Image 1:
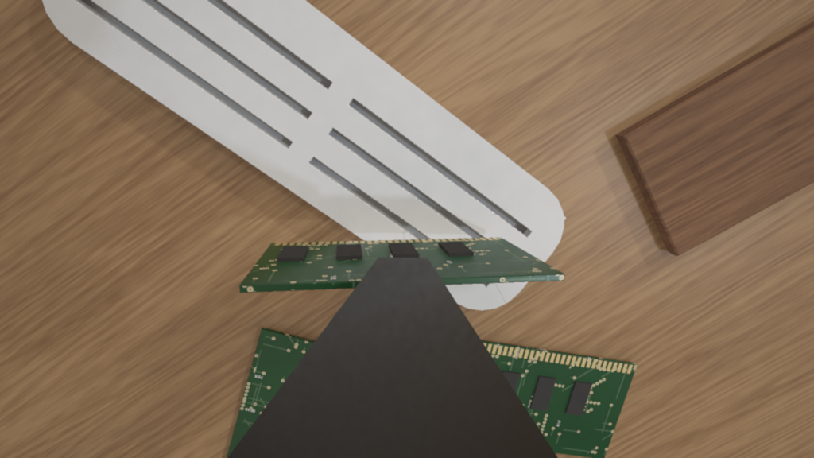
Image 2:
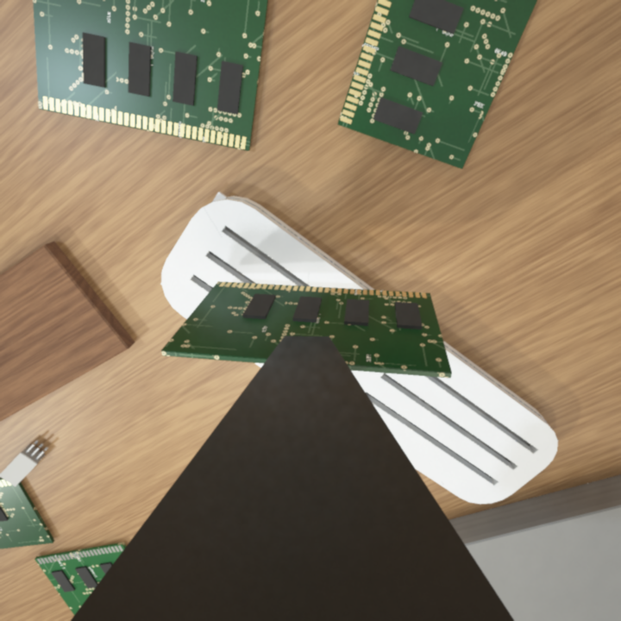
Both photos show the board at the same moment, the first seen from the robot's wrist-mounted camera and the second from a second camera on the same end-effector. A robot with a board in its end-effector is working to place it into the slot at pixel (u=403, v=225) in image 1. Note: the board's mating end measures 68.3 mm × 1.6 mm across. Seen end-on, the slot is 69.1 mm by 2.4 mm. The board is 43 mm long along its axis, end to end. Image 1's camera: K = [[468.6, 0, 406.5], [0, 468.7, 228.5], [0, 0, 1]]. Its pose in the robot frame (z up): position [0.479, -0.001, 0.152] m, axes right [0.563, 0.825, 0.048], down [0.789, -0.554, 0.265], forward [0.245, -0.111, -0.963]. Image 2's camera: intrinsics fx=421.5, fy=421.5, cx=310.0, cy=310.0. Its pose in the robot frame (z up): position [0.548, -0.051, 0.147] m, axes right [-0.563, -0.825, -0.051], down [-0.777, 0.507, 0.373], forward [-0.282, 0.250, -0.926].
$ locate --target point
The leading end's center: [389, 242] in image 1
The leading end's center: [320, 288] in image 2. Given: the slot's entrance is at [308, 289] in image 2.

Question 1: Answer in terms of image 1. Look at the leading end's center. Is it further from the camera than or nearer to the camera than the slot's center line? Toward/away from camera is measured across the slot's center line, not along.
further

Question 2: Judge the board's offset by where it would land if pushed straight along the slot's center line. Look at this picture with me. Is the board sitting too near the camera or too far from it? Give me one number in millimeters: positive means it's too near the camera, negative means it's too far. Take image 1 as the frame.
-2.6 mm

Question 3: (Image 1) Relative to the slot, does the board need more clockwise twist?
Yes.

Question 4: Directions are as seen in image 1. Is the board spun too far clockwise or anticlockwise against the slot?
anticlockwise

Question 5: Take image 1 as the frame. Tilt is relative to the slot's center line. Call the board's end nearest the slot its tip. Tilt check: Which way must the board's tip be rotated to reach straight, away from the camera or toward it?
The tip must be rotated 5° toward the camera.

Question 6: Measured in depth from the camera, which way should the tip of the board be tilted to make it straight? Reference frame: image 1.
Toward the camera

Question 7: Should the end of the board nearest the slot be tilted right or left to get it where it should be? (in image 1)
right
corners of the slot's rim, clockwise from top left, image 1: [314, 157], [489, 280], [485, 286], [310, 164]
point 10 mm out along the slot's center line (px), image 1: [405, 233]
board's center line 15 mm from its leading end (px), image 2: [315, 310]
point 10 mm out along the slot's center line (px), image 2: [306, 299]
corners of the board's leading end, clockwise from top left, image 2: [222, 281], [425, 292], [425, 297], [222, 285]
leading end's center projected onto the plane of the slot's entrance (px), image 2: [321, 280]
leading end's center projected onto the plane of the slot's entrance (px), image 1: [389, 234]

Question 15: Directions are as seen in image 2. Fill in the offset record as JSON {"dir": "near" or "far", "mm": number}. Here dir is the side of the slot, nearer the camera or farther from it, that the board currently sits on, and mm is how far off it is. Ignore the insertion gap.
{"dir": "near", "mm": 3.6}

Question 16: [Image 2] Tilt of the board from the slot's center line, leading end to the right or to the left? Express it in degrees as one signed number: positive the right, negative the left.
4

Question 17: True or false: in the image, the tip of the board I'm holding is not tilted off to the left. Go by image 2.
True
